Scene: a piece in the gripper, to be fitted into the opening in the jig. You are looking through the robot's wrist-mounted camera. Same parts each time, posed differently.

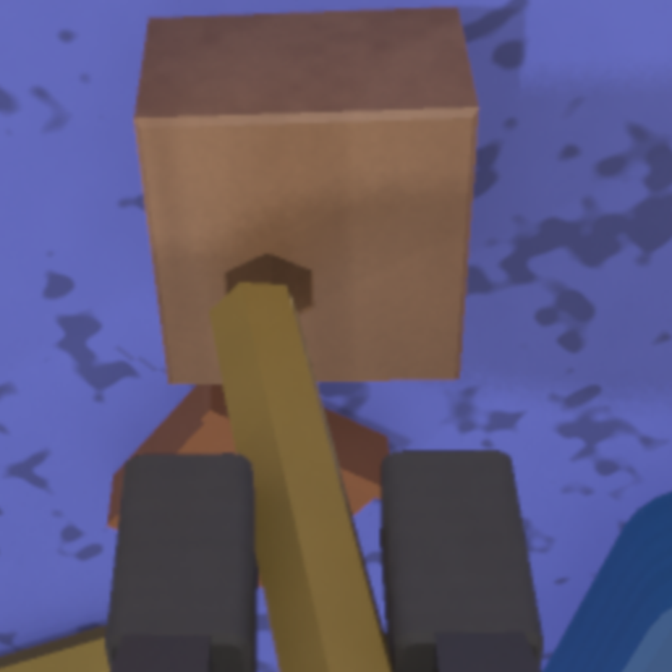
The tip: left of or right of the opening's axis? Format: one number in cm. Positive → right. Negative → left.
-0.14
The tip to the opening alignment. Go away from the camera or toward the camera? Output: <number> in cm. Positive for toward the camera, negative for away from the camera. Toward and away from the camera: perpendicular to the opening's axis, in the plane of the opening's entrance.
0.08
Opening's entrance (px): [269, 290]

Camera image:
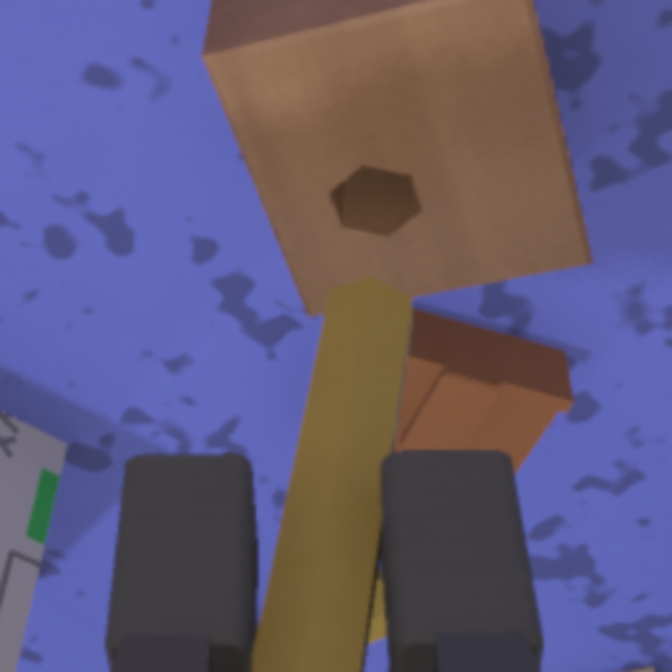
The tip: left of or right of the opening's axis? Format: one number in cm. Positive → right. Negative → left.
-0.06
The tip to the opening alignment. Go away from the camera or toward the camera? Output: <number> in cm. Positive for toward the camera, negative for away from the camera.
0.47
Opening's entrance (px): [375, 203]

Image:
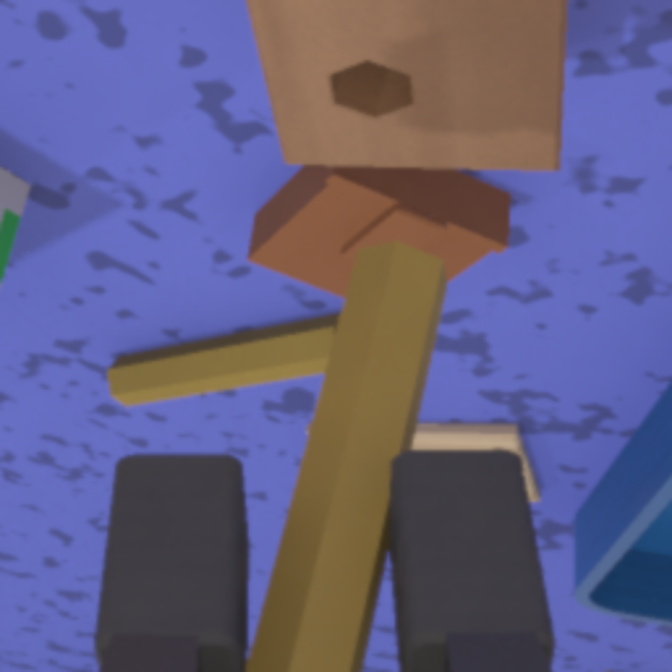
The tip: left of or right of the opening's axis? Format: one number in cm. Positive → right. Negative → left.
0.45
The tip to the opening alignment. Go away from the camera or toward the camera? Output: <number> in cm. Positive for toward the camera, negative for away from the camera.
-0.15
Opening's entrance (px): [371, 91]

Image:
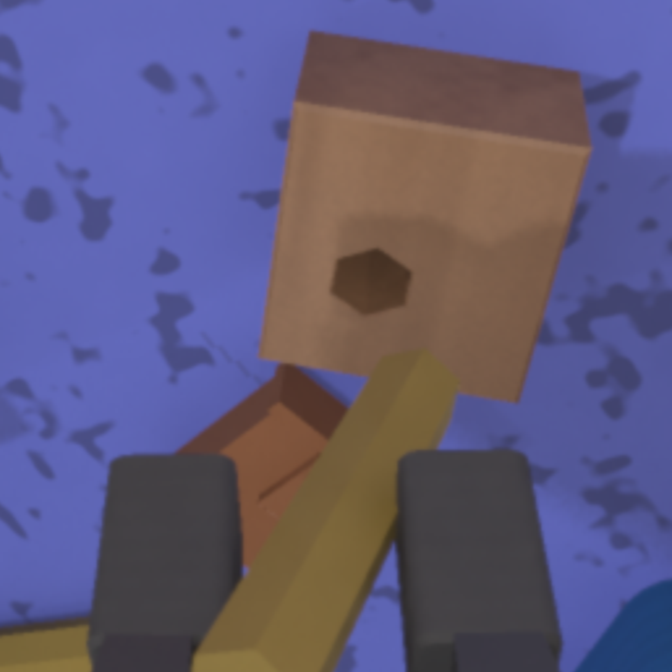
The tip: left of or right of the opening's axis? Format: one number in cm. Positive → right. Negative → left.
0.50
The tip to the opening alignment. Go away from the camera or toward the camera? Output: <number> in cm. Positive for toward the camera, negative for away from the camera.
-0.07
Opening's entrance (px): [370, 284]

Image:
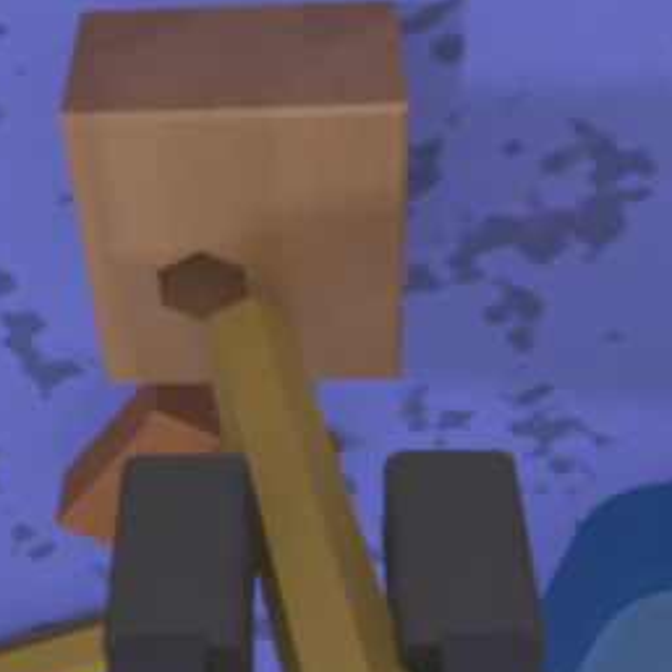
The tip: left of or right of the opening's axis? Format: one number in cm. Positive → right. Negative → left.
0.40
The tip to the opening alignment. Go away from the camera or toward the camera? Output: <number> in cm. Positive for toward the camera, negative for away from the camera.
0.43
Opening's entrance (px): [203, 289]

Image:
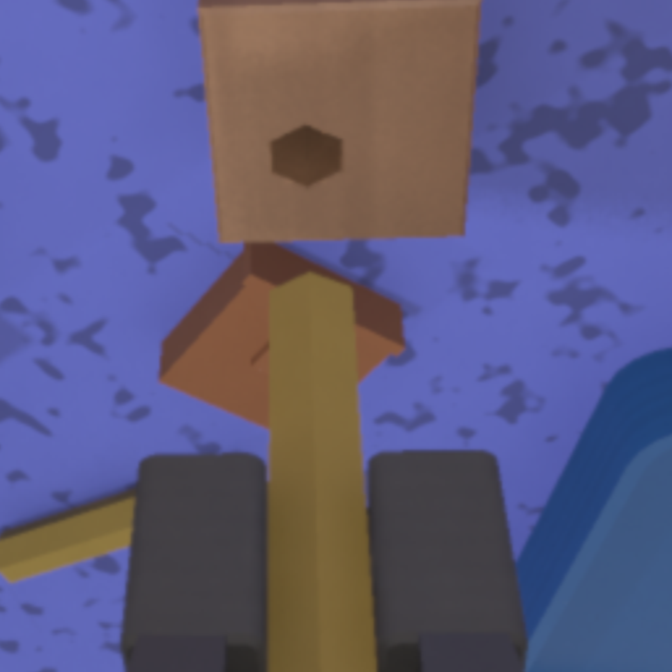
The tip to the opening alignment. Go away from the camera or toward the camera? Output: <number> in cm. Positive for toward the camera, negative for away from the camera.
-0.57
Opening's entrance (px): [306, 157]

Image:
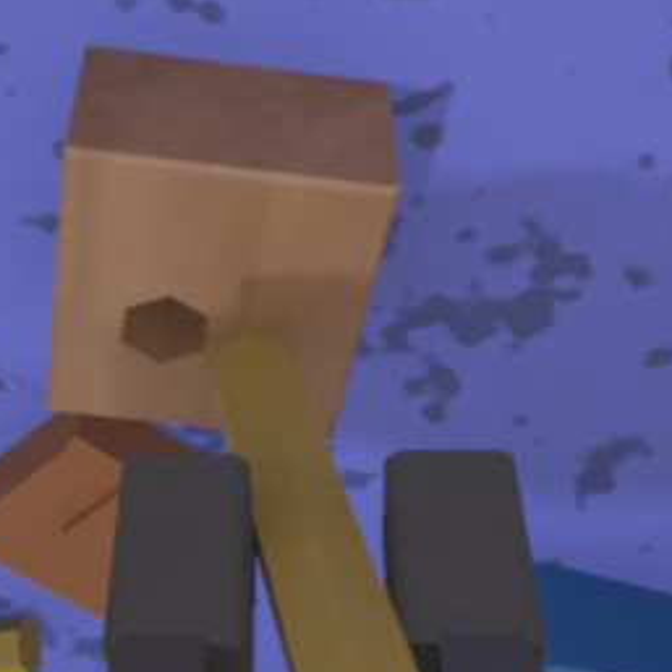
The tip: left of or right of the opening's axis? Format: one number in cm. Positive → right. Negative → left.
0.80
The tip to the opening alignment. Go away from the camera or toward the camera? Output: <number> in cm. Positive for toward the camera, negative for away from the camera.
0.28
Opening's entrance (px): [165, 332]

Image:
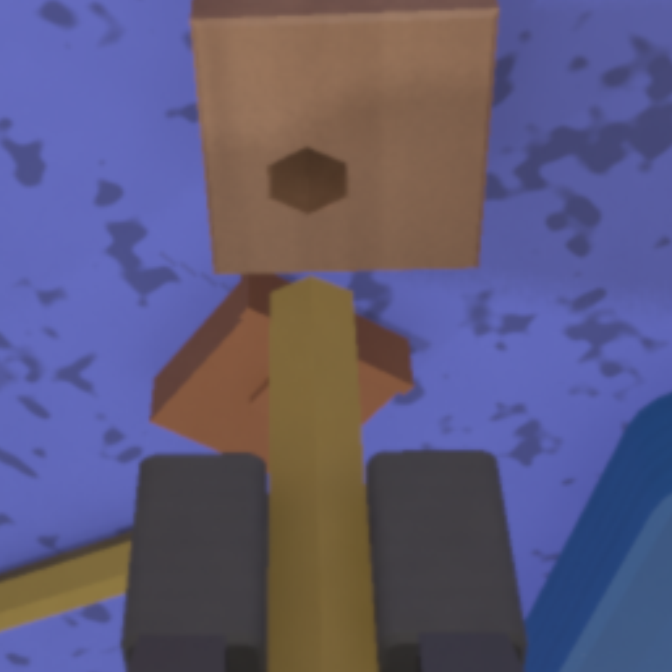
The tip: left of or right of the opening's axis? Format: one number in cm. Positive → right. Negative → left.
0.00
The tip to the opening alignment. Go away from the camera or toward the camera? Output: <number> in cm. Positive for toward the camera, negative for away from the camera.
0.00
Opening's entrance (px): [308, 182]
